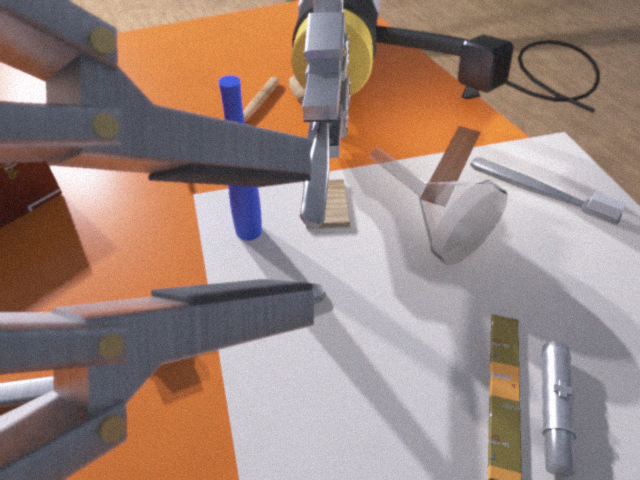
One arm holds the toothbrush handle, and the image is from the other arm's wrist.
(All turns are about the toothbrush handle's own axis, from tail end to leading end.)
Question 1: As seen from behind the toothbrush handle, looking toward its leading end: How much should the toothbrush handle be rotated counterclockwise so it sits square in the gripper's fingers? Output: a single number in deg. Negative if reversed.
-22
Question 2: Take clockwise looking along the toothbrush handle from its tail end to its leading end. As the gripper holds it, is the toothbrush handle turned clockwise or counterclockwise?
counterclockwise
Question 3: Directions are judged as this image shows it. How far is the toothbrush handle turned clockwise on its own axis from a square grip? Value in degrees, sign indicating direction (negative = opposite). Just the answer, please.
22
